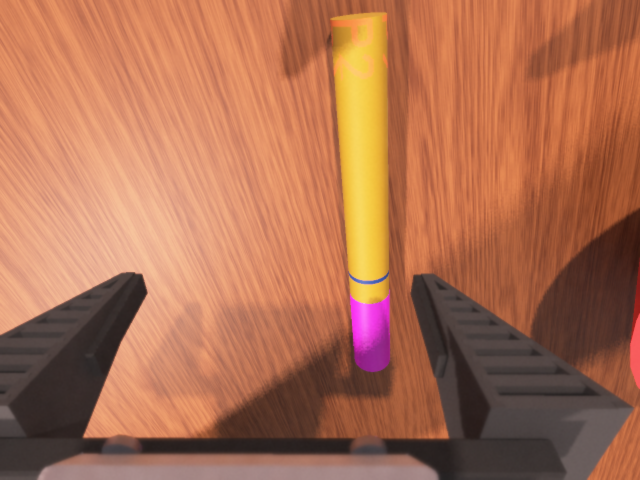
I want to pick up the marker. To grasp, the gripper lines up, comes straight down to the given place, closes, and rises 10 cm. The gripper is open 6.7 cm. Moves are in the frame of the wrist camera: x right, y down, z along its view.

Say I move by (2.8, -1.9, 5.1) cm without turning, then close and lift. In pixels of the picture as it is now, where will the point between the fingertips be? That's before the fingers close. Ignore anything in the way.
(365, 218)

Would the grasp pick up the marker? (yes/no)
yes
